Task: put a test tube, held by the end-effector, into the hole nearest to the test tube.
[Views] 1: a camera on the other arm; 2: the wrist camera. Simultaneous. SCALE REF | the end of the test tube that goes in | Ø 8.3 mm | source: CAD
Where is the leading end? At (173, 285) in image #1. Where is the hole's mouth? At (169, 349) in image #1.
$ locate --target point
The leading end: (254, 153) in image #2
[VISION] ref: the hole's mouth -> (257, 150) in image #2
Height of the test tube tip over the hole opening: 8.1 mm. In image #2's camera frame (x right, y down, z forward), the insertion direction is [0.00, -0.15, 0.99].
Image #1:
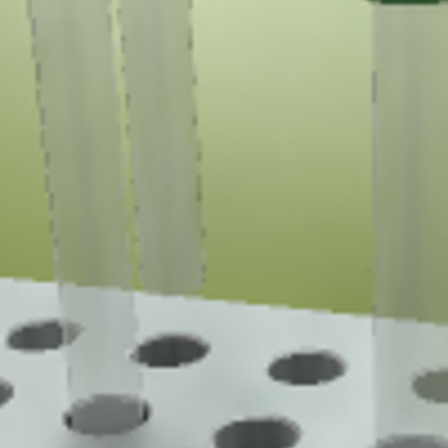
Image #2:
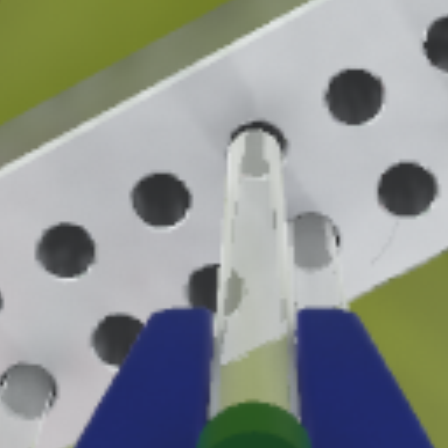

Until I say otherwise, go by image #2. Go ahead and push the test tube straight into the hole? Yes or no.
No. Move the test tube 0.002 m away from the viewer. Then push it straight in.
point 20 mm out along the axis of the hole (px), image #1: (158, 200)
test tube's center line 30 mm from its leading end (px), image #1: (157, 49)
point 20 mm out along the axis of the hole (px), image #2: (257, 187)
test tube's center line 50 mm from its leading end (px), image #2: (254, 270)
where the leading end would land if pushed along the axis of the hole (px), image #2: (254, 140)
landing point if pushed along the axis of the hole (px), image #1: (177, 344)

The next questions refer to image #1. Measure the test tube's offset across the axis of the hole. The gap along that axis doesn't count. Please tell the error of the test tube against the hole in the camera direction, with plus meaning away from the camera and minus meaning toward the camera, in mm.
+1 mm
